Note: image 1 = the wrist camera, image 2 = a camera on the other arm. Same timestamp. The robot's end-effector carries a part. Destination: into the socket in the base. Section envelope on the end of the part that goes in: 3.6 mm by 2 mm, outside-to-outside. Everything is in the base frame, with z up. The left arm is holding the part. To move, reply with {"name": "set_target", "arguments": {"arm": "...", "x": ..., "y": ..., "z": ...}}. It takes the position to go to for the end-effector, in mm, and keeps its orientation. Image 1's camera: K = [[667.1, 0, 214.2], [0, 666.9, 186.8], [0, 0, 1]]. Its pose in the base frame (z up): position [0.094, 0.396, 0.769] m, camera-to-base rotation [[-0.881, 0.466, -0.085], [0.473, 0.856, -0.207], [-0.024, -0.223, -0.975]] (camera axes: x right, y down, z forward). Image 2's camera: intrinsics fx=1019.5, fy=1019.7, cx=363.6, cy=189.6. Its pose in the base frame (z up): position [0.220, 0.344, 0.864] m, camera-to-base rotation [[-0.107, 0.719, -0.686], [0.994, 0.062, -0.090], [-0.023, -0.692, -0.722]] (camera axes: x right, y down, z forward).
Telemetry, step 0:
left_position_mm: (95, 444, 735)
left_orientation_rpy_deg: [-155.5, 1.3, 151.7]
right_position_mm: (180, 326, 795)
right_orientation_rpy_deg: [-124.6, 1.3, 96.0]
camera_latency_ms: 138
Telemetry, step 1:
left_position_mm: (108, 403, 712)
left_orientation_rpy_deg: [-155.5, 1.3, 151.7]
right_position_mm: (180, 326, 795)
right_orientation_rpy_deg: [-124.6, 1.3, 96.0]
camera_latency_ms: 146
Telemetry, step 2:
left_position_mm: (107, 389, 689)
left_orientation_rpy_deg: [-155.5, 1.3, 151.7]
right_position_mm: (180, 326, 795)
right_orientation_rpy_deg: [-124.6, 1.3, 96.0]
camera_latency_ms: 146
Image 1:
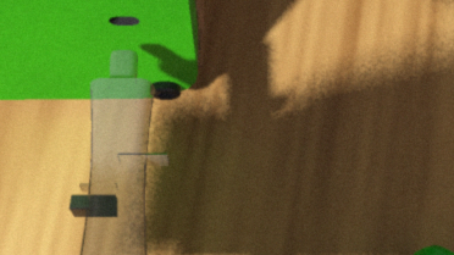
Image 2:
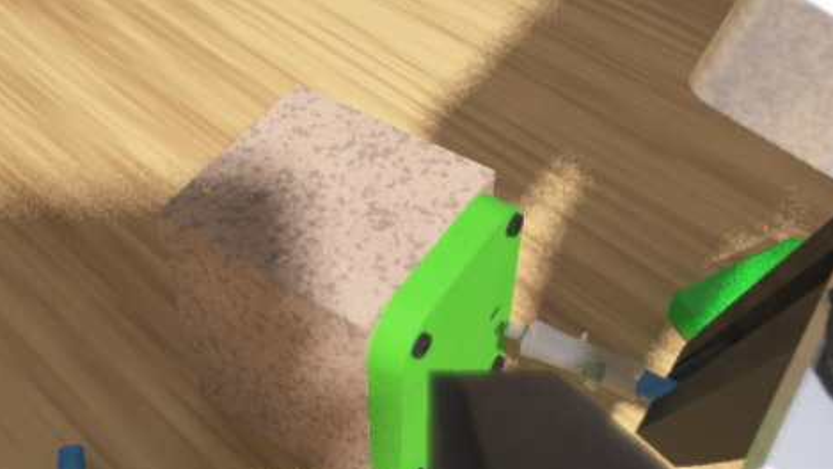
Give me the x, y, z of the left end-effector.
(107, 389, 689)
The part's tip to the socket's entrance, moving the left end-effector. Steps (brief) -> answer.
Now at (107, 389, 689)
Move by (-2, -3, 3)
x: 107 - 2 = 105
y: 389 - 3 = 386
z: 689 + 3 = 692
So: {"name": "set_target", "arguments": {"arm": "left", "x": 105, "y": 386, "z": 692}}
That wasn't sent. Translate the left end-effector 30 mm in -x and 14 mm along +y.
{"name": "set_target", "arguments": {"arm": "left", "x": 77, "y": 403, "z": 689}}
